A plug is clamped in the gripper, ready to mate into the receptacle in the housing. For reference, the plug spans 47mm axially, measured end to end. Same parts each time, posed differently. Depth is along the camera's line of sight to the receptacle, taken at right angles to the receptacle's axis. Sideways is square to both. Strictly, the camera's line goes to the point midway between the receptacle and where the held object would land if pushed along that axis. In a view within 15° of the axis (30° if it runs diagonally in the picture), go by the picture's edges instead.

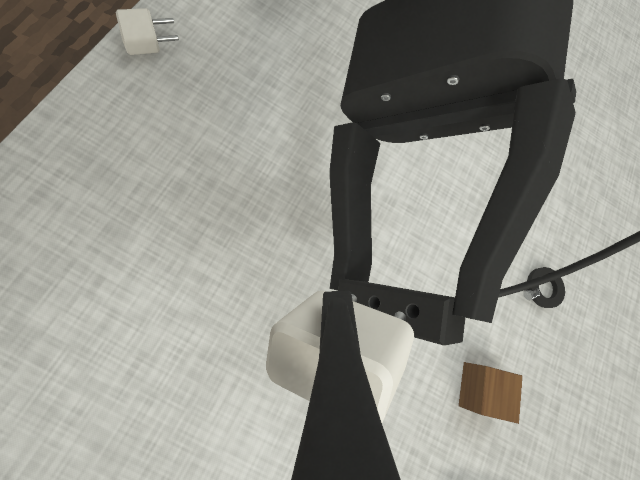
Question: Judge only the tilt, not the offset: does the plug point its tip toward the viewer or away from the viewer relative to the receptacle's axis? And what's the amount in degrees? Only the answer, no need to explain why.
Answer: away, 14°

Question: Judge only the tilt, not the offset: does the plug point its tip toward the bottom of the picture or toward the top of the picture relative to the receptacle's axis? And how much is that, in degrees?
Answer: up, 22°

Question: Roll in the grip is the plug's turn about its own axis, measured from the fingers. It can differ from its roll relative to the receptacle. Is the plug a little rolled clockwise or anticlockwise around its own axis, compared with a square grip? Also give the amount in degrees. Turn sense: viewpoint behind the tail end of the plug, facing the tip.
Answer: clockwise, 14°

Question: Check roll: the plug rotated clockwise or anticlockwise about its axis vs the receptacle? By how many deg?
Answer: clockwise, 14°

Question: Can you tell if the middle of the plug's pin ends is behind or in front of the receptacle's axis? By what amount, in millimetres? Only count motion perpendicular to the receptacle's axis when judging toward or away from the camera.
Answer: in front, 5.9 mm

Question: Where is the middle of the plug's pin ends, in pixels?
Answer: (375, 307)

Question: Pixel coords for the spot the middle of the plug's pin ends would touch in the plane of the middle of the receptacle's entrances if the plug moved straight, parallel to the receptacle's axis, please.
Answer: (405, 307)

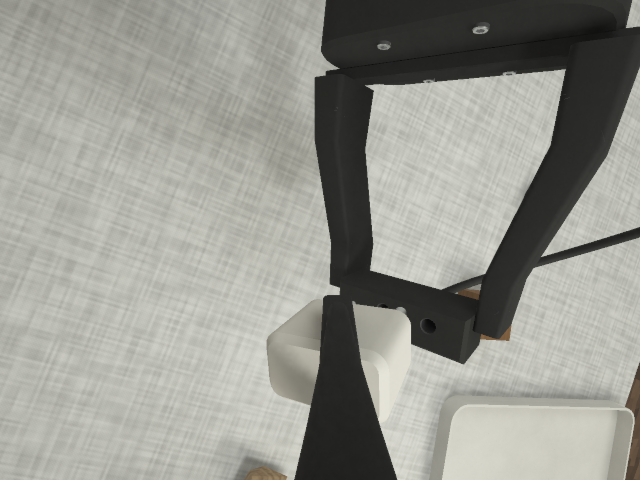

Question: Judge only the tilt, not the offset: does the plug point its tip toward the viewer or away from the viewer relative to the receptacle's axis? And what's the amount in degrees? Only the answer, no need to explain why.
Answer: away, 8°

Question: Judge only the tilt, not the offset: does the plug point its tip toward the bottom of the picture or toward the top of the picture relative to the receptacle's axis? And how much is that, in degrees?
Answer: up, 11°

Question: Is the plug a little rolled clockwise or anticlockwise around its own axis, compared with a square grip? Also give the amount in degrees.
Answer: 0°

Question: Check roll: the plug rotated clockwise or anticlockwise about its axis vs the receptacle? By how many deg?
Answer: anticlockwise, 5°

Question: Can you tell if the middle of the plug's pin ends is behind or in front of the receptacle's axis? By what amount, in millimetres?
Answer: behind, 0.8 mm

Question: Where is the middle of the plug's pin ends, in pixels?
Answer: (375, 308)

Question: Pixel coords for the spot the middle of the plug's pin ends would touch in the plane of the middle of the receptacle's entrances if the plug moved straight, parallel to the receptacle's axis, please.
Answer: (390, 299)

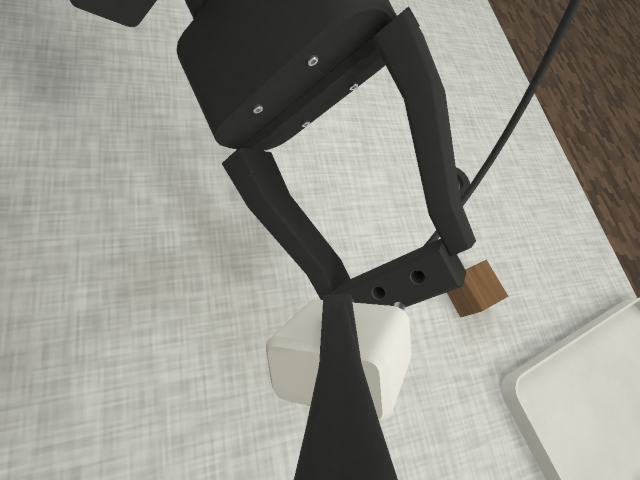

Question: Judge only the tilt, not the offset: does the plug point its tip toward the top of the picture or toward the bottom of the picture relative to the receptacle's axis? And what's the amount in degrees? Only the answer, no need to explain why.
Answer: up, 2°

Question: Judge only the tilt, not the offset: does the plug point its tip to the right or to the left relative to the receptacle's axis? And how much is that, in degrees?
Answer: left, 1°

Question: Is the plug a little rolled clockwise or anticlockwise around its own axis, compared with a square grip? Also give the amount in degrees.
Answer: anticlockwise, 2°

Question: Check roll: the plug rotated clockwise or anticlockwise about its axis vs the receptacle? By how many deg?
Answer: clockwise, 26°

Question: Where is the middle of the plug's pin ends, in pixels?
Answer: (373, 304)

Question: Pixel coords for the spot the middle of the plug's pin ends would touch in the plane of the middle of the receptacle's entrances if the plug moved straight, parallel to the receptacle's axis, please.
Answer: (389, 284)

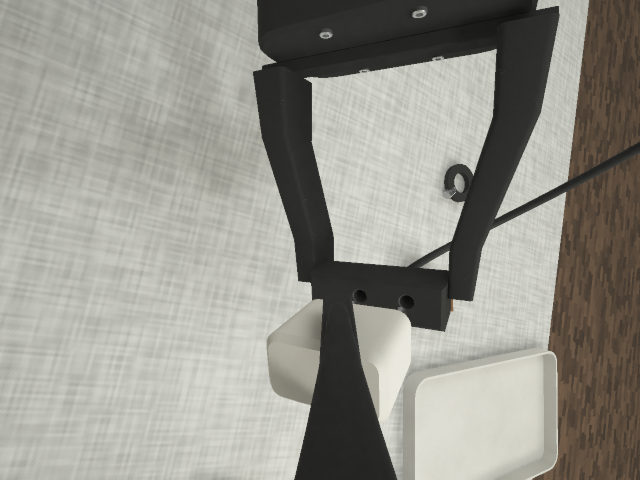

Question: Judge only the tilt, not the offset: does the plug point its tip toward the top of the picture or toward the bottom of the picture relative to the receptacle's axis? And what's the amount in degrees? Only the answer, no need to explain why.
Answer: 0°

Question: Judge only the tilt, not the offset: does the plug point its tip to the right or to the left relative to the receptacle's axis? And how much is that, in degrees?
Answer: 0°

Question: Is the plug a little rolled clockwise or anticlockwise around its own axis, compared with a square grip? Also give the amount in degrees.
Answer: 0°

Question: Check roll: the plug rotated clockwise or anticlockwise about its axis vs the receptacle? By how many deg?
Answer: 0°

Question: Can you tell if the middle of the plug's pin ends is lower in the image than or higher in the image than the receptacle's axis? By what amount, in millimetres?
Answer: 0.0 mm

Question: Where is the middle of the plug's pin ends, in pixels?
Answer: (375, 308)

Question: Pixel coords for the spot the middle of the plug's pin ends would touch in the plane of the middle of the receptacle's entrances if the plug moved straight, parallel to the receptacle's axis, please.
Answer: (382, 299)
